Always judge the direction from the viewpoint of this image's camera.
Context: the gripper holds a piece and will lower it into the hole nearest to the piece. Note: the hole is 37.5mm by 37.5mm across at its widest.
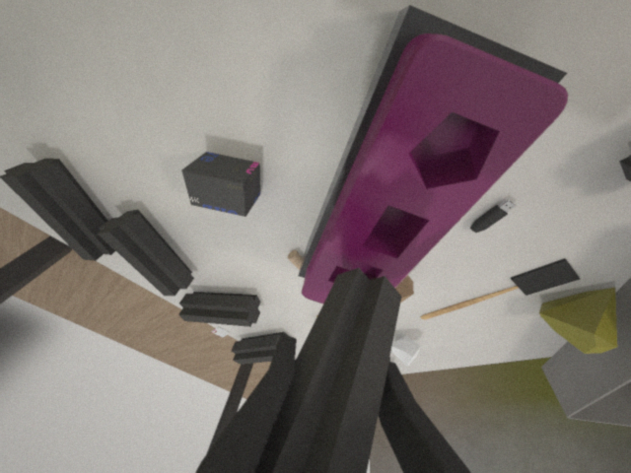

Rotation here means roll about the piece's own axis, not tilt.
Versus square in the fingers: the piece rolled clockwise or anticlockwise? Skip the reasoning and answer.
Clockwise

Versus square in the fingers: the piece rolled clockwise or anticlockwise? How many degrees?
27 degrees clockwise
